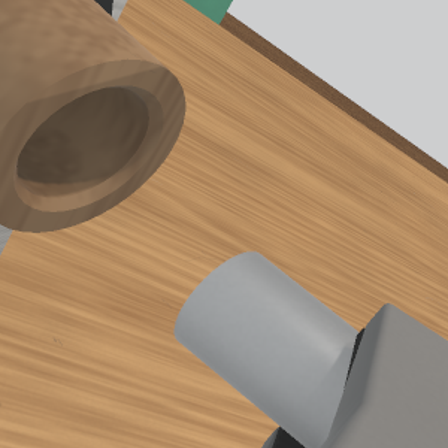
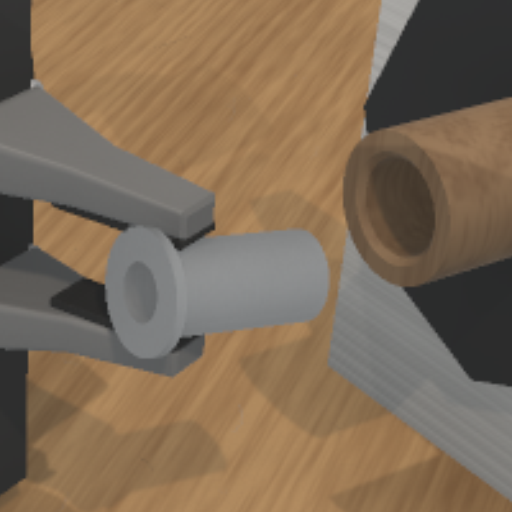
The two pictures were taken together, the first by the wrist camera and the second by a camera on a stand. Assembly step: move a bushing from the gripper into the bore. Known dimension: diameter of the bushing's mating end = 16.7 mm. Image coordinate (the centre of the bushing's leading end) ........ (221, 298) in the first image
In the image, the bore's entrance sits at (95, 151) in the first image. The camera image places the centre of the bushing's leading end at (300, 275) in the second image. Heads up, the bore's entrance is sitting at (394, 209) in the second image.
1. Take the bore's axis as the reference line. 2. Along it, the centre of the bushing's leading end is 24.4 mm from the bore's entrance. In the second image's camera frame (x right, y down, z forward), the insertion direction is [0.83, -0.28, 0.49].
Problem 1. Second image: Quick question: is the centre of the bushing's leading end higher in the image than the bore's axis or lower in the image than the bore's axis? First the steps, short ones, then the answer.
Tip at (300, 275), bore at (394, 209)
Gap along the axis ≈ 24.4 mm
Pushed straight in, it lands at (402, 245)
Its miss has a component of 37.0 px down in the image
Scale that way ≈ 5.41 px/mm
Offset = 37.0 / 5.41 = 6.8 mm
So: Lower
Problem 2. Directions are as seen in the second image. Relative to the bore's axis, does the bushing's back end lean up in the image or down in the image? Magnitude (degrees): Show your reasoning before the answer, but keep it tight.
Tip at (300, 275)
30 mm back along its center line: (159, 290)
If it were straight, that would be at (163, 315)
The difference has a component of 25.0 px up in the image
At about 5.89 px/mm, that's 25.0 / 5.89 = 4.2 mm
Its back end leans asin(4.2 / 30) = 8° that way, so its tip points down in the image
So: Up, 8°
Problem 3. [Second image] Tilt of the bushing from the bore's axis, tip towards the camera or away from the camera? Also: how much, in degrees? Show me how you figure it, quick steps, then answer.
Tip at (300, 275)
30 mm back along its center line: (159, 290)
If it were straight, that would be at (163, 315)
The difference has a component of 2.1 px towards the camera
At about 3.09 px/mm, that's 2.1 / 3.09 = 0.7 mm
Its back end leans asin(0.7 / 30) = 1° that way, so its tip points away from the camera
So: Away, 1°
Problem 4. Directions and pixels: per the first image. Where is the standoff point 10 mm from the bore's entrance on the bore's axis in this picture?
(149, 202)
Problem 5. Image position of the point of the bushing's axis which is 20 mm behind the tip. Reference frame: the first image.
(328, 384)
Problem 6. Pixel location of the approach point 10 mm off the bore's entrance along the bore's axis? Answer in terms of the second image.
(353, 220)
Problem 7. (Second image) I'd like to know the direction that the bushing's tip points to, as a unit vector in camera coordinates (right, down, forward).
[0.85, -0.14, 0.52]
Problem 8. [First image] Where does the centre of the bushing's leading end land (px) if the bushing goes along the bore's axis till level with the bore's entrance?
(98, 182)
